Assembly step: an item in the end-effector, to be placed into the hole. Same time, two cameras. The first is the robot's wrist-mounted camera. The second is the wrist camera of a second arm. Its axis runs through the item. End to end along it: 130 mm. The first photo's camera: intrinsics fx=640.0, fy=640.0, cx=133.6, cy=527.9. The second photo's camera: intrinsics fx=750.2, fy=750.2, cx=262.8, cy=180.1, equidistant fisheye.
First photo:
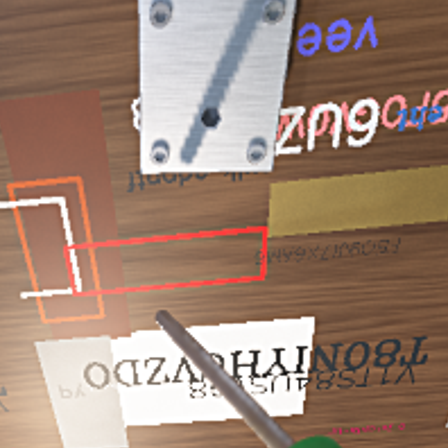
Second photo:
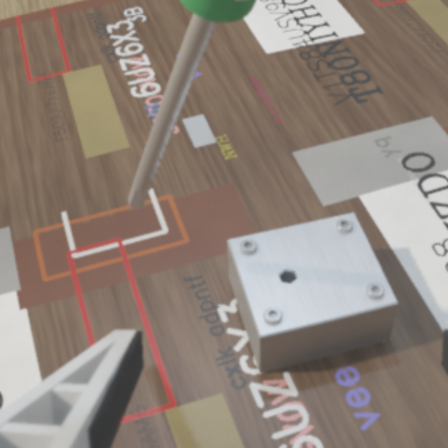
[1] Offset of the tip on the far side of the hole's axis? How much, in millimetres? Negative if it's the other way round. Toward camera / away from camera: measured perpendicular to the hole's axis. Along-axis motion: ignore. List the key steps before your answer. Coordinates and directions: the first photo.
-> The first photo: tip at (161, 316), hole at (210, 118)
The second photo: tip at (135, 202), hole at (287, 276)
Let g be the gap along the axis, d the offset away from the first photo's camera, and s the offset to the right in the first photo
s ≈ -17.1 mm
In the first photo it looks 44.9 mm out along the axis: 0.36 g + 0.93 d + 0.11 s = 44.9
In the second photo it looks 18.1 mm out along the axis: 0.61 g - 0.33 d - 0.72 s = 18.1
Solving: g = 30.3 mm, d = 38.6 mm
So: 38.6

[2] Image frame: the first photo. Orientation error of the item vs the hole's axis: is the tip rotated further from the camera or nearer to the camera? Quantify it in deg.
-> Further, 12°

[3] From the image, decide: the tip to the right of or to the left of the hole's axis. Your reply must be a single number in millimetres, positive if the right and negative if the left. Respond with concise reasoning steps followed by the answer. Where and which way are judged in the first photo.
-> Tip at (161, 316), hole at (210, 118)
Gap along the axis ≈ 30.5 mm
Pushed straight in, it lands at (160, 259)
Its miss has a component of 58.7 px to the left
Scale that way ≈ 3.42 px/mm
Offset = 58.7 / 3.42 = 17.2 mm
So: -17.2

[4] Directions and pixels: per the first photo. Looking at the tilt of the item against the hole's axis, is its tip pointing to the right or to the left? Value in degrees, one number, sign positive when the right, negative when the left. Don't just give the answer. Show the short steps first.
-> Tip at (161, 316)
50 mm back along its center line: (232, 391)
If it were straight, that would be at (164, 440)
The difference has a component of 71.4 px to the right
At about 4.22 px/mm, that's 71.4 / 4.22 = 16.9 mm
Its tail end leans asin(16.9 / 50) = 20° that way, so its tip points to the left
So: -20
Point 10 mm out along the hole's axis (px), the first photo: (213, 135)
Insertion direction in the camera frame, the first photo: [0.02, -0.80, 0.60]
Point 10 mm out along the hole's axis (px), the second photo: (288, 255)
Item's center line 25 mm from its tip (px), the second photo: (152, 156)
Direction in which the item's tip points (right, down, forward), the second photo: [-0.31, 0.48, 0.82]
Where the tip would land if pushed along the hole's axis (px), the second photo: (148, 271)
